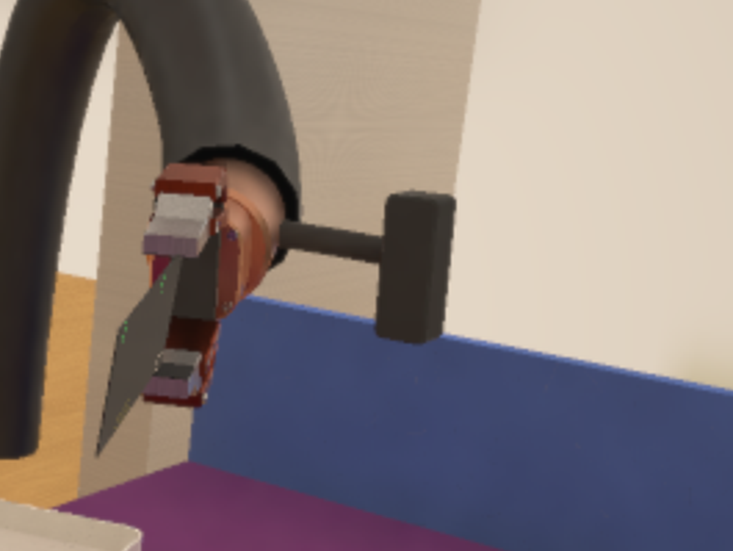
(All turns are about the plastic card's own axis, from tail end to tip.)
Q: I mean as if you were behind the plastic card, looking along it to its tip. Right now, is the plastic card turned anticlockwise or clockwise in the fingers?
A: anticlockwise
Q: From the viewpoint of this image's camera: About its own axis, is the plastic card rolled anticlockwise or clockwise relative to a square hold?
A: clockwise
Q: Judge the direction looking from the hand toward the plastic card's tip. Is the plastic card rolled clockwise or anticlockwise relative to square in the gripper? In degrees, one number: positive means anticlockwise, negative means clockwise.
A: 9
